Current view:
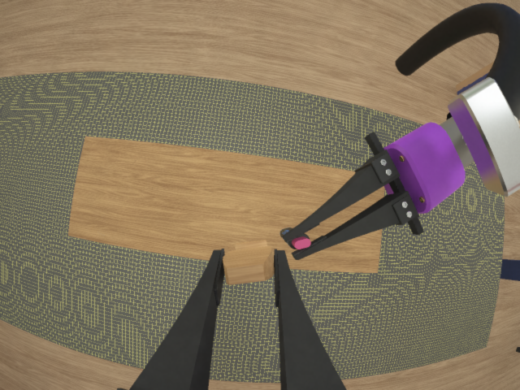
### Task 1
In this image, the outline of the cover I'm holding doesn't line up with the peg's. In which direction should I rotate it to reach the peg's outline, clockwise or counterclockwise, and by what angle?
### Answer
Counterclockwise, 6°.
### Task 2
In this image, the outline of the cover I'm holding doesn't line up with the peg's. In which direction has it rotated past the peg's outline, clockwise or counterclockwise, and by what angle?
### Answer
Clockwise, 6°.
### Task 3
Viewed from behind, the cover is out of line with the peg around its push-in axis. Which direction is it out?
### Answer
Clockwise
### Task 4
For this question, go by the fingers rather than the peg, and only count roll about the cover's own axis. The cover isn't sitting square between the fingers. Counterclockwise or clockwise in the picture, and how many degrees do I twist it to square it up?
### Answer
Clockwise, 8°
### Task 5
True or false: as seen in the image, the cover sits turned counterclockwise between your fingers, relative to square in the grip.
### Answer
True
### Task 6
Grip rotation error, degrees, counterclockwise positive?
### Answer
+8°
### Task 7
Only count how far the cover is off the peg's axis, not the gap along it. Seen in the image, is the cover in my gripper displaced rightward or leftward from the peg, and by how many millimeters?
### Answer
Leftward, 33.8 mm
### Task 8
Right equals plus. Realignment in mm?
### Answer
33.8 mm
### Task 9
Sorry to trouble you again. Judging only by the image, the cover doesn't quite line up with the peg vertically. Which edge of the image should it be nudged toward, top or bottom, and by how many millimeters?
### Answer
Top, 4.9 mm
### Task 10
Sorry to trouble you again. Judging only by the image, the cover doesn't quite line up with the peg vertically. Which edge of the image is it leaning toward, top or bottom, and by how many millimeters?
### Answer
Bottom, 4.9 mm
